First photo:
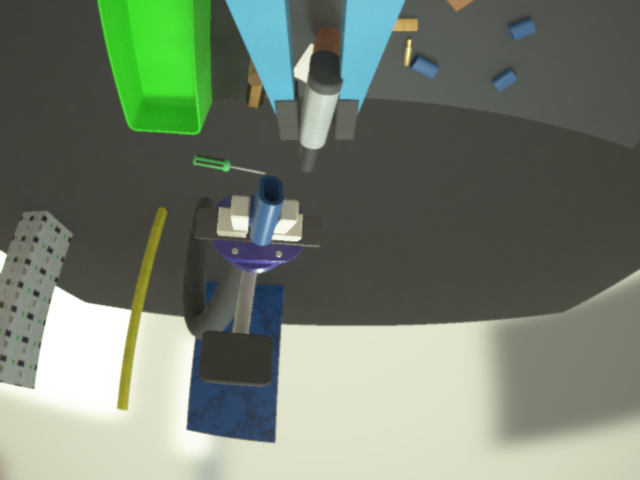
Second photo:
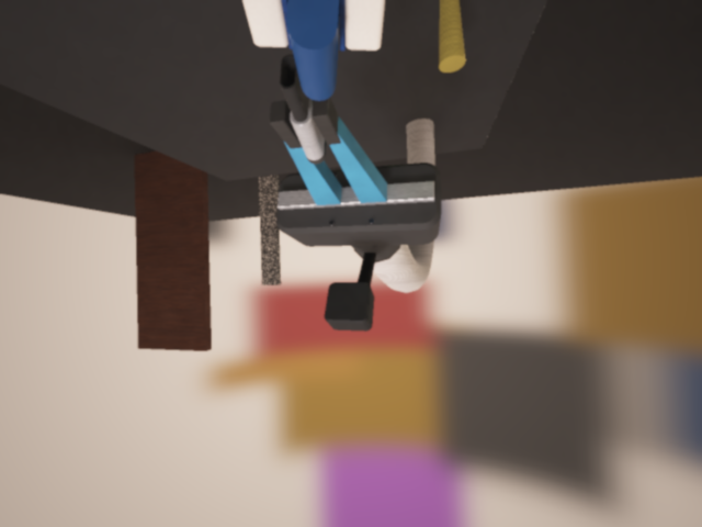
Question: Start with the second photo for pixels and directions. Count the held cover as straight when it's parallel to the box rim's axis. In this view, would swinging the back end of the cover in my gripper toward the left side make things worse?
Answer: No
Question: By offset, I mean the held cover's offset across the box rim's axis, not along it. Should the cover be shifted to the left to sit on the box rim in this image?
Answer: Yes
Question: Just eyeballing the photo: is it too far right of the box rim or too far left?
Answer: It's too far right.
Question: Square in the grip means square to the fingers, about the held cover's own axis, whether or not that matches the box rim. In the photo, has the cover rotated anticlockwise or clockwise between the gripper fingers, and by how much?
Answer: It has rotated 2.6° clockwise between the fingers.
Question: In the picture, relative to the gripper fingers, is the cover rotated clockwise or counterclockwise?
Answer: It's rotated clockwise.
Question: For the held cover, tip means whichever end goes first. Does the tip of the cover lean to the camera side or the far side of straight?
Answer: It leans to the far side, by 20.3°.
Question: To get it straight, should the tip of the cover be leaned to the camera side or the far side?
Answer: Lean it 20.3° to the camera side.
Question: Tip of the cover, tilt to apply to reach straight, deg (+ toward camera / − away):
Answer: 20.3°
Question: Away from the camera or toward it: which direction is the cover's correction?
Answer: Away from the camera.
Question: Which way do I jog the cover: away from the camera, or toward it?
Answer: away
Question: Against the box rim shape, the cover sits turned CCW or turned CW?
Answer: CW
